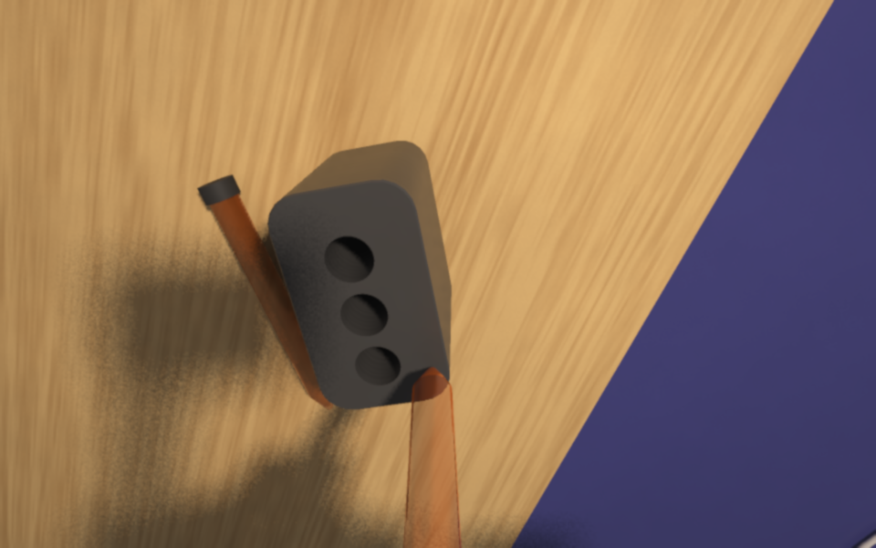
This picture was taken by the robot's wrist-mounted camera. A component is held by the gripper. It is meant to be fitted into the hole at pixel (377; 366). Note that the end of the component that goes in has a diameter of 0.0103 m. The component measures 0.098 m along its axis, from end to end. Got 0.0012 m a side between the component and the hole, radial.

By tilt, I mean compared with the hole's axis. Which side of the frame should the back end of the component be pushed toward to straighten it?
Left
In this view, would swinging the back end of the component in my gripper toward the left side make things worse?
No
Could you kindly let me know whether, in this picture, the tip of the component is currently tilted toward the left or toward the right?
The tip is tilted toward the left.
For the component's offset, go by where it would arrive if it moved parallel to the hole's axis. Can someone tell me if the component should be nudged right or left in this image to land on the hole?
It should be nudged left.
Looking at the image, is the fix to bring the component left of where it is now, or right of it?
The fix is to bring it left.
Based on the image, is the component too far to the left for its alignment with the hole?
No
